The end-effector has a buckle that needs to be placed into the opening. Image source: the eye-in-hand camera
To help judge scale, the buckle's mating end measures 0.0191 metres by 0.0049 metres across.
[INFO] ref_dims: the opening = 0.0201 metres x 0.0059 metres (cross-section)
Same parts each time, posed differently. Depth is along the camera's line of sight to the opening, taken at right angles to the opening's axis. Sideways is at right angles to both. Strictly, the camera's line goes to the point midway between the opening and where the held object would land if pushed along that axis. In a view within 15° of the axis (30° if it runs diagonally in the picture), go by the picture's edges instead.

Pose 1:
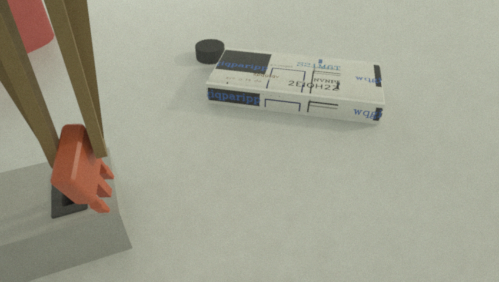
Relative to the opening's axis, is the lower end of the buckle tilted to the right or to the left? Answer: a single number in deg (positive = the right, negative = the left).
10

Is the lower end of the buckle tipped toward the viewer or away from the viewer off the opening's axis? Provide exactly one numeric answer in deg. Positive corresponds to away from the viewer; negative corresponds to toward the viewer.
19
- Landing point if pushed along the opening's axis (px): (108, 198)
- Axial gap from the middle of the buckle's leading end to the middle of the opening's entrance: 3.3 mm

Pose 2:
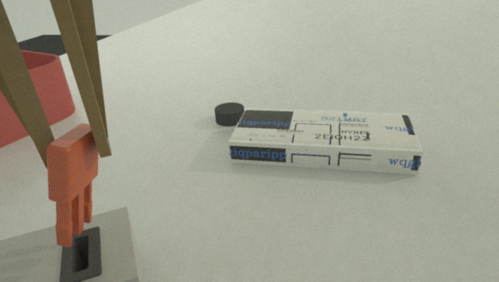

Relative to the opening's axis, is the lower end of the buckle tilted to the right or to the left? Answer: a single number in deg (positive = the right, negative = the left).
-14
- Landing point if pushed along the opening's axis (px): (81, 248)
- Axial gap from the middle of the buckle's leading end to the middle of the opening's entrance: 8.8 mm

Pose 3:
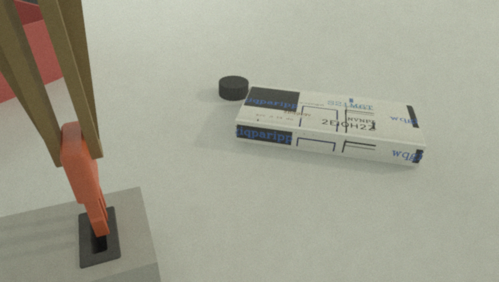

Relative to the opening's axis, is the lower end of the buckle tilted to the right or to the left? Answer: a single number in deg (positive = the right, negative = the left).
3

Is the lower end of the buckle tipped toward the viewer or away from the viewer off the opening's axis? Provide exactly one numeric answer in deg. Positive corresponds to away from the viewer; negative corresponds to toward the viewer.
0
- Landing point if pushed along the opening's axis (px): (102, 222)
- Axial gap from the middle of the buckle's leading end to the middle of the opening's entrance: 1.8 mm

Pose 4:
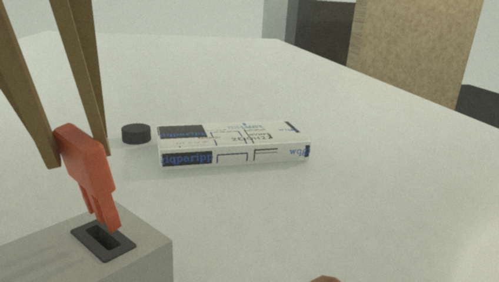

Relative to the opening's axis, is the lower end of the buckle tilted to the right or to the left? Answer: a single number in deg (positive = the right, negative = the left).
9

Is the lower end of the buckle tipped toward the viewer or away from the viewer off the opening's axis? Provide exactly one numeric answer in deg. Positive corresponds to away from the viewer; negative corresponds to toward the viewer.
13
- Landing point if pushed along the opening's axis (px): (106, 235)
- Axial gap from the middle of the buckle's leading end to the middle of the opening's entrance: 8.0 mm

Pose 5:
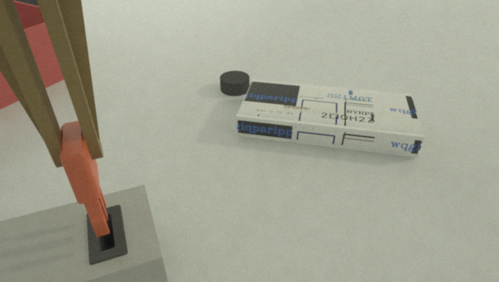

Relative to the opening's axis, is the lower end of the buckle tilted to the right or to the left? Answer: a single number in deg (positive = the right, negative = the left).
0

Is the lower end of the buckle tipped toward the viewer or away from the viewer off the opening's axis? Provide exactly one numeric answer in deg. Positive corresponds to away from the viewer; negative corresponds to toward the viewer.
0
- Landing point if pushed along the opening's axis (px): (105, 231)
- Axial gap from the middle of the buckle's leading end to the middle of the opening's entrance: 7.2 mm

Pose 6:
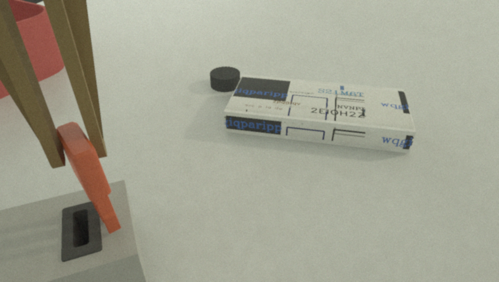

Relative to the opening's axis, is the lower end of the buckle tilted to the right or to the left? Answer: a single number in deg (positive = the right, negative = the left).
3
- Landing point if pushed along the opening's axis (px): (108, 220)
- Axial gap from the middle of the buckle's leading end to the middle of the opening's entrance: 1.3 mm

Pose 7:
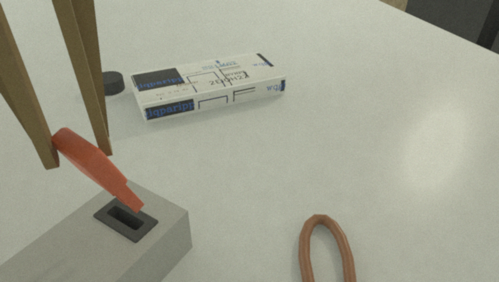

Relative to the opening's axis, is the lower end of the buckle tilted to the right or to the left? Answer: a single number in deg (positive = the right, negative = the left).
17

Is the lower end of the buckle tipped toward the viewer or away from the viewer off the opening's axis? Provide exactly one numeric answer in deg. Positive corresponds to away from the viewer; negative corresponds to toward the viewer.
11
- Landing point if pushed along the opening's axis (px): (133, 222)
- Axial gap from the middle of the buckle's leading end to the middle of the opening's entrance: 15.3 mm

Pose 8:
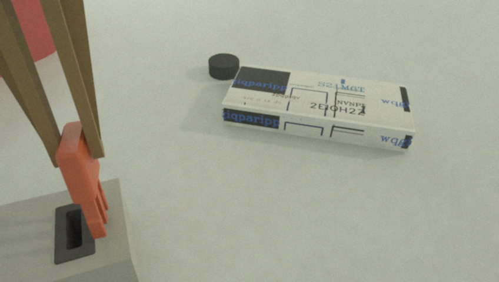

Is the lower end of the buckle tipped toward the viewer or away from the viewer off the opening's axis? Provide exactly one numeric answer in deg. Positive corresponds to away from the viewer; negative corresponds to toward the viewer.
-7
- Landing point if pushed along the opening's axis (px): (102, 224)
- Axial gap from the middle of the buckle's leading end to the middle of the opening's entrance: 1.2 mm
